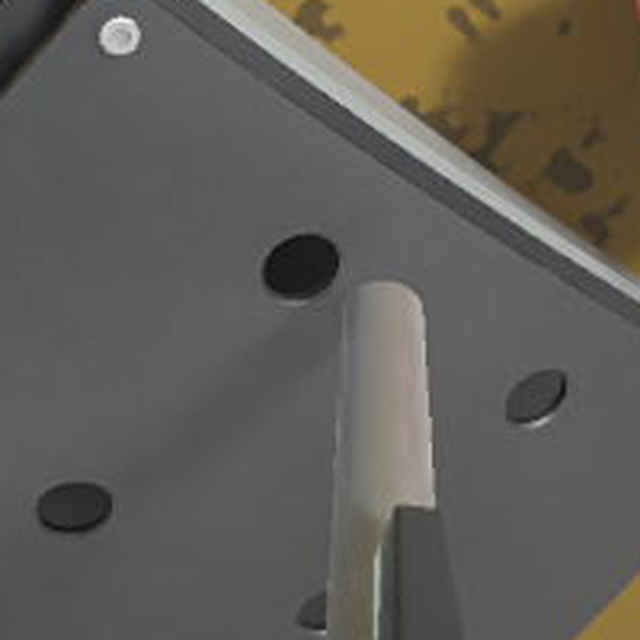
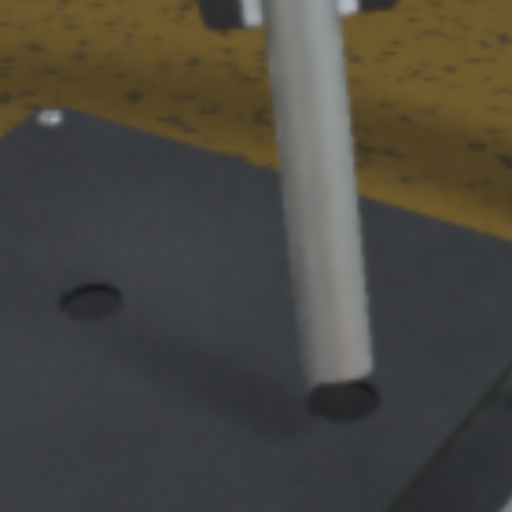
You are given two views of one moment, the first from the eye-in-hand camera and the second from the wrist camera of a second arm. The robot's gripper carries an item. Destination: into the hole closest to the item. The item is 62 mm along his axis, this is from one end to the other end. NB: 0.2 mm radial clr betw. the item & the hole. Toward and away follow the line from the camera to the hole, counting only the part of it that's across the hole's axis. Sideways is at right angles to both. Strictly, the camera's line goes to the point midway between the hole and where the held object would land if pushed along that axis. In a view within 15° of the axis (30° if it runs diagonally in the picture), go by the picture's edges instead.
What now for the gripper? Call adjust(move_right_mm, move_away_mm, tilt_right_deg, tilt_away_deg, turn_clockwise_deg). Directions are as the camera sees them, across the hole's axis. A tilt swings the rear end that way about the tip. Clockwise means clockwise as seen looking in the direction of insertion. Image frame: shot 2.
adjust(0.6, 6.6, 3, -21, 0)
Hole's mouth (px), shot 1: [303, 270]
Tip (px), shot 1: [382, 313]
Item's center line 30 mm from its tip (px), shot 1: [383, 466]
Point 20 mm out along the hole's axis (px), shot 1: [358, 353]
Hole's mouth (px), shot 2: [342, 396]
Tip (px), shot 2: [337, 370]
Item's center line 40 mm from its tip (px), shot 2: [308, 87]
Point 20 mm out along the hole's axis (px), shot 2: [337, 289]
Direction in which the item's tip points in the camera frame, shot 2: [0.15, 0.93, 0.32]
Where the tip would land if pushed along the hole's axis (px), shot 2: [340, 426]
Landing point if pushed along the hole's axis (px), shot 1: [351, 271]
